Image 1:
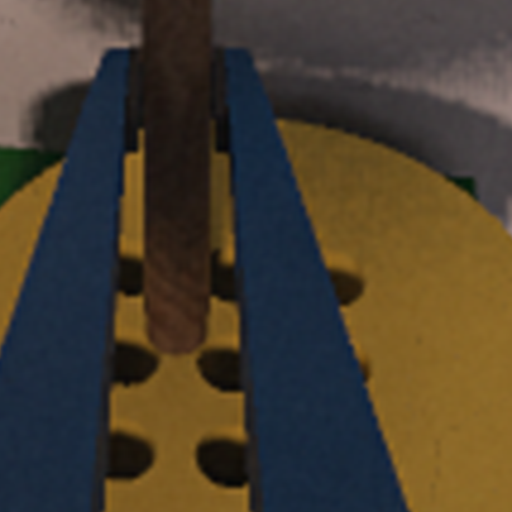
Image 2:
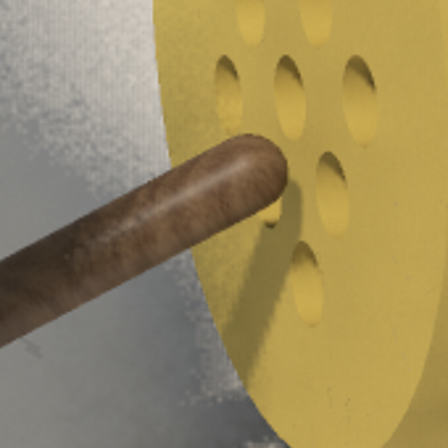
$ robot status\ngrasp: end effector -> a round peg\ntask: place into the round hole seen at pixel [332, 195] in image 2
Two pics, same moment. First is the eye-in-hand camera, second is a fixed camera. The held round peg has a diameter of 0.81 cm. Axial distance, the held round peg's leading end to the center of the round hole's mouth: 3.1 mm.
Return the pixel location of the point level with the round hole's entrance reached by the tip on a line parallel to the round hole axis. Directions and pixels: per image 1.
(174, 358)
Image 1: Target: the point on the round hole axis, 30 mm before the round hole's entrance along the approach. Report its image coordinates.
(147, 253)
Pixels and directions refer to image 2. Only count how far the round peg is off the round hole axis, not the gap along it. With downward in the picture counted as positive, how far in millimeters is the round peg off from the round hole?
-5 mm
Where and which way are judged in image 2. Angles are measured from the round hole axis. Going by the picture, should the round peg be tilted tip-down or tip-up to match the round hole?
tip-down
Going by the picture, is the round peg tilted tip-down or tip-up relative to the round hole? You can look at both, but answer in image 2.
tip-up
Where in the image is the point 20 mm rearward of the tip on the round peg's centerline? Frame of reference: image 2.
(108, 246)
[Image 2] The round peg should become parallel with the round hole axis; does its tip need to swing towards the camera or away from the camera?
away
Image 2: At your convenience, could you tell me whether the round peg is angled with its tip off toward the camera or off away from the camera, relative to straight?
Toward
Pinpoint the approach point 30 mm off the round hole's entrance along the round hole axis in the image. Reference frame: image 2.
(41, 225)
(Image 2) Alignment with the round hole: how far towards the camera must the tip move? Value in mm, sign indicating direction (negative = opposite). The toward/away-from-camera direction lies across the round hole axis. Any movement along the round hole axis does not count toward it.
4
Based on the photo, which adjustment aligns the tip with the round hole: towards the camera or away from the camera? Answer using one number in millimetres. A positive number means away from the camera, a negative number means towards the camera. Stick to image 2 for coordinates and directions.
-4
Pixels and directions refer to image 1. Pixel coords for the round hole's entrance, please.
(124, 356)
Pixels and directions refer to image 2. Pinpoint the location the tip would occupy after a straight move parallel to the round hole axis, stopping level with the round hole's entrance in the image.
(312, 151)
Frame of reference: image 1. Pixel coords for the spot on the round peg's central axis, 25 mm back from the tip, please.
(177, 193)
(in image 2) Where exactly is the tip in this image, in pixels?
(283, 154)
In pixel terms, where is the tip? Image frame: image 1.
(177, 349)
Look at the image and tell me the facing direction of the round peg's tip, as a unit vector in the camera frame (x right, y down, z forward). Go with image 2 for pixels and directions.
[0.86, -0.48, -0.16]
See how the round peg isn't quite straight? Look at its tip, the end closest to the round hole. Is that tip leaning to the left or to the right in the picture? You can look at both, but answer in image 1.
Right
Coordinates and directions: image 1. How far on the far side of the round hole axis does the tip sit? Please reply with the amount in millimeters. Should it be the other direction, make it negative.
1
